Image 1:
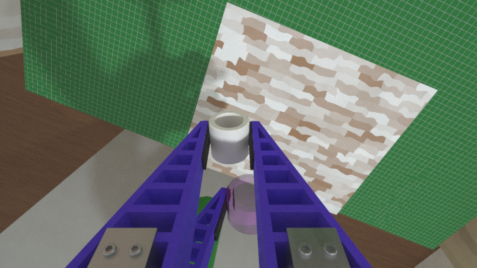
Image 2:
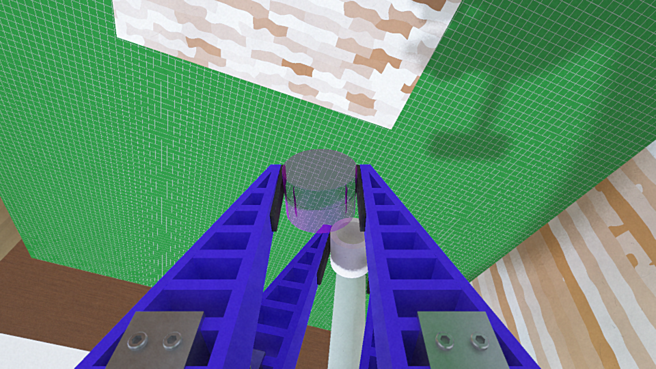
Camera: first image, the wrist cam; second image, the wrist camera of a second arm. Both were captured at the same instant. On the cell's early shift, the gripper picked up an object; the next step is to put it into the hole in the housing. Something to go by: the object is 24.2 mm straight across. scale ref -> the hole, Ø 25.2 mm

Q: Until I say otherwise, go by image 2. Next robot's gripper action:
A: Shift the object 16.4 mm left and 9.0 mm towards the camera. Then slide it straight in.
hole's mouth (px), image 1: (251, 191)
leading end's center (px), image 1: (229, 151)
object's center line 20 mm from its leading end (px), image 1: (229, 126)
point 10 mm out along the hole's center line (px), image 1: (251, 180)
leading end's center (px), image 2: (352, 232)
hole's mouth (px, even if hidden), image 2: (320, 208)
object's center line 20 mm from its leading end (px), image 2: (351, 257)
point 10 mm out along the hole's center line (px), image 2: (321, 224)
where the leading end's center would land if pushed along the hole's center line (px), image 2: (353, 197)
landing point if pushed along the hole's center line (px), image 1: (230, 178)
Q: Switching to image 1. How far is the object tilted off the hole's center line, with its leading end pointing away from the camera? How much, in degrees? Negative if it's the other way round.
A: 0
